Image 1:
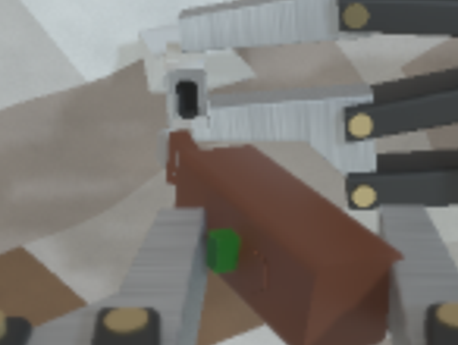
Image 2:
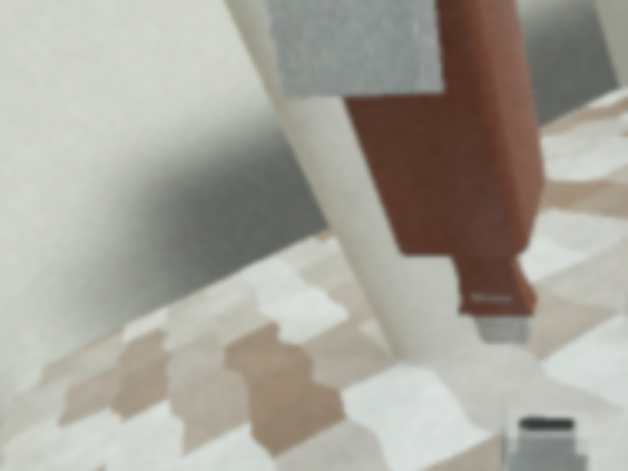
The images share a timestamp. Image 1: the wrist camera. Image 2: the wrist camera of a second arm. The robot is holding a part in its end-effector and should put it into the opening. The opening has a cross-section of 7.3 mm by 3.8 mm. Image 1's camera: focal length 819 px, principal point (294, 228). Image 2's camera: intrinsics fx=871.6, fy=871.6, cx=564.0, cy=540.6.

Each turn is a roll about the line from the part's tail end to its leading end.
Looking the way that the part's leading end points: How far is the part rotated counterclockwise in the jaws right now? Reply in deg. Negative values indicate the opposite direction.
-10

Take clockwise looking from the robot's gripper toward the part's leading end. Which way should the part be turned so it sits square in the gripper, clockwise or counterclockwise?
counterclockwise

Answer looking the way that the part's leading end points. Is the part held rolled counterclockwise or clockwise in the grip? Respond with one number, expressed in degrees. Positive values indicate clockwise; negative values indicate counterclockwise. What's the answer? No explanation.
10
